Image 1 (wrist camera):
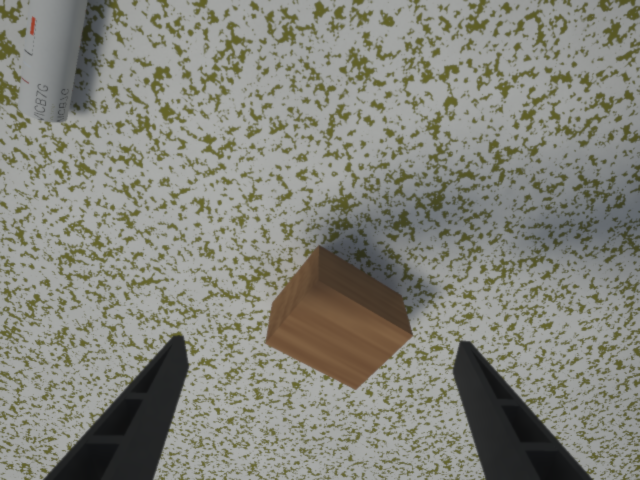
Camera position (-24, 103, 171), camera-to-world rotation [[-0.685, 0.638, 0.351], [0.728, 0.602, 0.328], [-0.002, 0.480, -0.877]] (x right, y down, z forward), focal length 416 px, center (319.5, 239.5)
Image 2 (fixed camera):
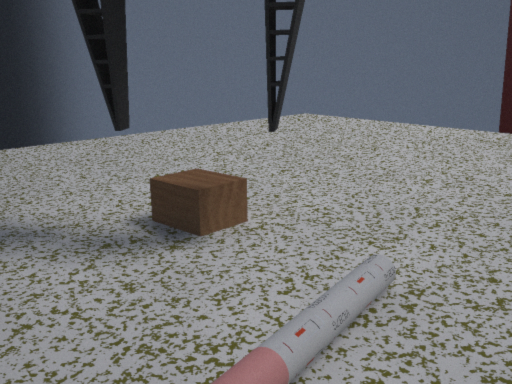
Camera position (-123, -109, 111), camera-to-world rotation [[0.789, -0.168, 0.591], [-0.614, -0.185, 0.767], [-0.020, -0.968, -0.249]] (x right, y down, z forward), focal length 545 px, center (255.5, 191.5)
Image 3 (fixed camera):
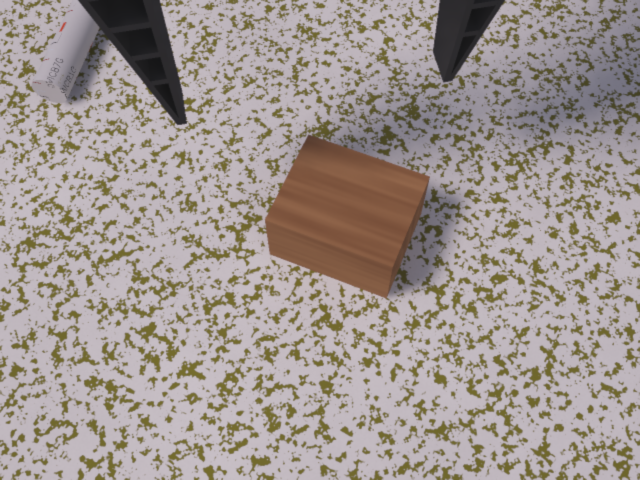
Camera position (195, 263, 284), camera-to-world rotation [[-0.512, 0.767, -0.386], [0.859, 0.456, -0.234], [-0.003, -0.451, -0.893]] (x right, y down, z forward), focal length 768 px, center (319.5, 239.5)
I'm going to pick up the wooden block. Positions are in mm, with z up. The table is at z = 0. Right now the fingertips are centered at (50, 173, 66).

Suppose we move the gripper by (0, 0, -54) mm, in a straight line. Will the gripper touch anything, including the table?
No
